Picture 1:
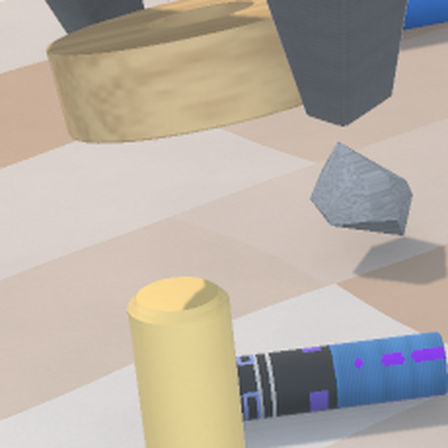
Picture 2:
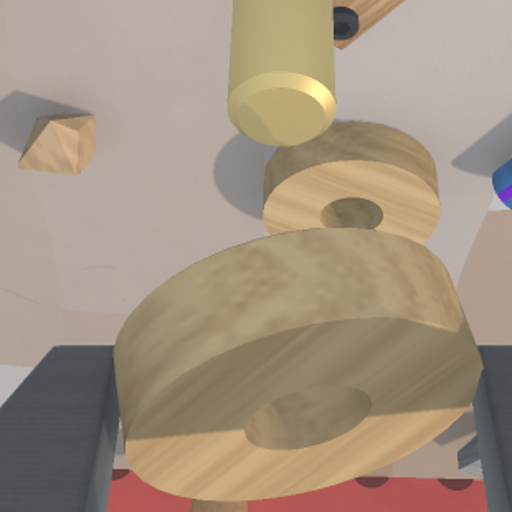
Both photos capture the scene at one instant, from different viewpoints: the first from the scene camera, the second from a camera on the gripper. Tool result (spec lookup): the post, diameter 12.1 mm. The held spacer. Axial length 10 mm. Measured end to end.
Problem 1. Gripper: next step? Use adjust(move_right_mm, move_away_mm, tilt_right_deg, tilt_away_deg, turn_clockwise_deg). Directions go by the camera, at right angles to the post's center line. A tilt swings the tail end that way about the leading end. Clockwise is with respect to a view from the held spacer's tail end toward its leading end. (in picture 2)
adjust(-0.7, -9.9, -13, 0, 0)
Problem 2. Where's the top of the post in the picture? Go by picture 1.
(177, 293)
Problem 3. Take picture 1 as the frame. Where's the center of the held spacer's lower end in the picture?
(220, 100)
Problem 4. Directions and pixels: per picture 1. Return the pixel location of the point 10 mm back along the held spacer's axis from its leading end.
(199, 15)
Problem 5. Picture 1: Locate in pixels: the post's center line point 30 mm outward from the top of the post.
(148, 49)
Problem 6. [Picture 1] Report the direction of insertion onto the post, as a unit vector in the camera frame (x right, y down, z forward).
[0.03, 0.86, 0.51]
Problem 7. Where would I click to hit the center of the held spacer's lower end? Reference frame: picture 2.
(286, 331)
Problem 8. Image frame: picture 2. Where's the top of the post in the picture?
(281, 117)
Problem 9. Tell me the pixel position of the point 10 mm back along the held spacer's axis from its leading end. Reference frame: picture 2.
(308, 417)
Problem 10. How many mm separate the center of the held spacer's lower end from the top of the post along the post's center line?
21 mm
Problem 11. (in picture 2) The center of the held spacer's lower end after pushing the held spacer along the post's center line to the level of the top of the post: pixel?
(287, 174)
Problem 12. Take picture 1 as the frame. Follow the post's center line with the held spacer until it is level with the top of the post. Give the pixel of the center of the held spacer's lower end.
(238, 265)
